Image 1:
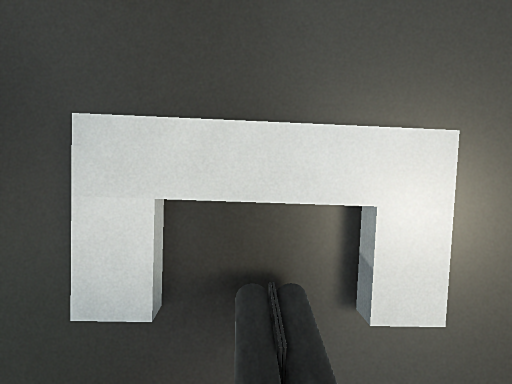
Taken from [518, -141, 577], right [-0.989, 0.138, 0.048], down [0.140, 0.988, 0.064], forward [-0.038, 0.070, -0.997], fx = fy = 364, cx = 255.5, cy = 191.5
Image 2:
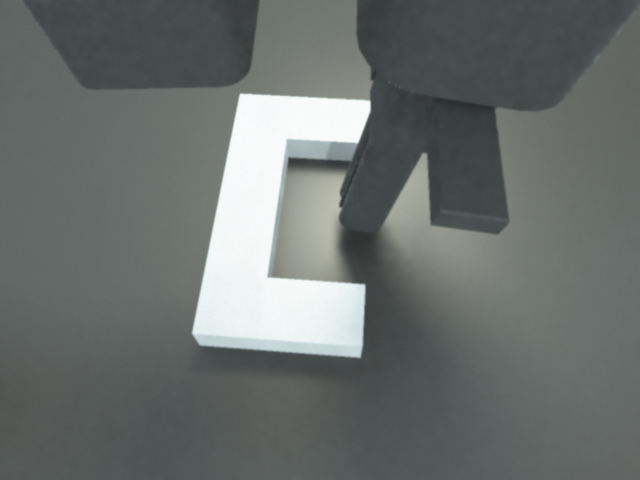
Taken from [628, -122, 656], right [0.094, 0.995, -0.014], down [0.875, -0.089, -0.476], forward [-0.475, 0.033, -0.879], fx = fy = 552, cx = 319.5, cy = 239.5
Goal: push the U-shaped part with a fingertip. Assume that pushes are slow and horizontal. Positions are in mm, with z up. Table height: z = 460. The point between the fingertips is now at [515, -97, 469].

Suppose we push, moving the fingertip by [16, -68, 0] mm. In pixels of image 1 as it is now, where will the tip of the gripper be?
[182, 89]

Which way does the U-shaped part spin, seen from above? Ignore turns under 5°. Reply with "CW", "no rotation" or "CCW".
CW

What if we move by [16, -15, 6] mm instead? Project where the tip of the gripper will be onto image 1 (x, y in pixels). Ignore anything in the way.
[208, 274]

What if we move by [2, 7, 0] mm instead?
[268, 332]

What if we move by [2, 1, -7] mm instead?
[263, 304]
